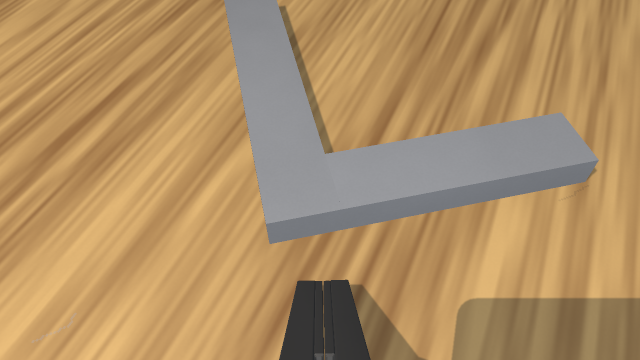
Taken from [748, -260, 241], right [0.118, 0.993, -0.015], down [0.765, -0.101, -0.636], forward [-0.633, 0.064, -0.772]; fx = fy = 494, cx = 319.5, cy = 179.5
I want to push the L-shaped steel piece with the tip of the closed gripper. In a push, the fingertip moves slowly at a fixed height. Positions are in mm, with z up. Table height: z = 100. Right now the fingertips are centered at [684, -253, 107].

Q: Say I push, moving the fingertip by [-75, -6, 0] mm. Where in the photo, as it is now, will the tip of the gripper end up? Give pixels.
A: [283, 125]

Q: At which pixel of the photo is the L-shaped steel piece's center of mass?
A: [340, 120]

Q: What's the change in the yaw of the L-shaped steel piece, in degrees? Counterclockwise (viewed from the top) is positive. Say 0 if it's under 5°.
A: -26

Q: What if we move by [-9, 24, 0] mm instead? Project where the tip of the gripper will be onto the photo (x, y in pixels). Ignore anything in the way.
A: [397, 263]

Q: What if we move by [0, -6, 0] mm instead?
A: [302, 303]

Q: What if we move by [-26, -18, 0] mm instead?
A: [259, 234]

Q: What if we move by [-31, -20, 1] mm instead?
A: [249, 218]
